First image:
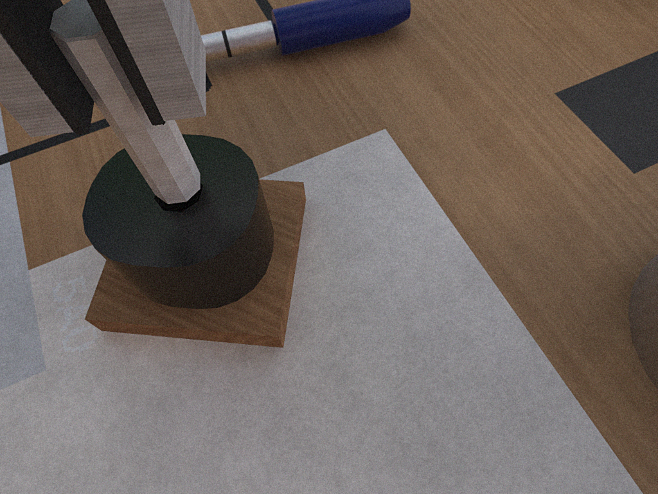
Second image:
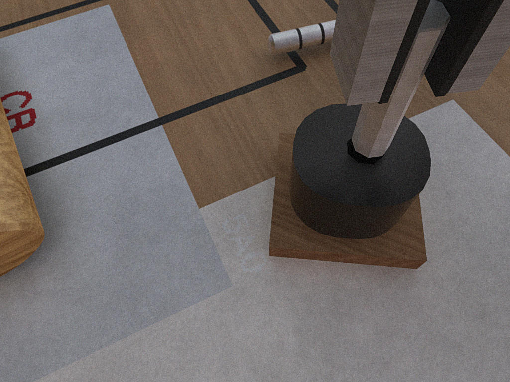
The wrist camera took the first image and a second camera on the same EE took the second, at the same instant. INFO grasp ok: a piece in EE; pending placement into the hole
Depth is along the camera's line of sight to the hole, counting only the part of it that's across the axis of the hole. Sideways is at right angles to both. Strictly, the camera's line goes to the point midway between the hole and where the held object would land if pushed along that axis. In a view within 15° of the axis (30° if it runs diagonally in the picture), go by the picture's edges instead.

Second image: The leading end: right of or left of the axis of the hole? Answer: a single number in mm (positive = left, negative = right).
-1
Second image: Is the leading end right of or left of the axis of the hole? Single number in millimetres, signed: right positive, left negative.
1
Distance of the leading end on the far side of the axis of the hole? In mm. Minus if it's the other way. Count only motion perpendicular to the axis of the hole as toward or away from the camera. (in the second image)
0
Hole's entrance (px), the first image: (178, 191)
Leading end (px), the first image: (178, 185)
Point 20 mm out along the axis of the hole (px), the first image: (125, 97)
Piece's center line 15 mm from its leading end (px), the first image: (140, 116)
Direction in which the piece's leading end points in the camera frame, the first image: [0.05, 0.47, 0.88]
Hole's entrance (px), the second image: (365, 148)
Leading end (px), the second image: (370, 143)
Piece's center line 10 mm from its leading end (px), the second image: (383, 110)
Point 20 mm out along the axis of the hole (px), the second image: (393, 75)
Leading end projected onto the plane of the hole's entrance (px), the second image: (368, 148)
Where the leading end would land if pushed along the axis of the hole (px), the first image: (182, 191)
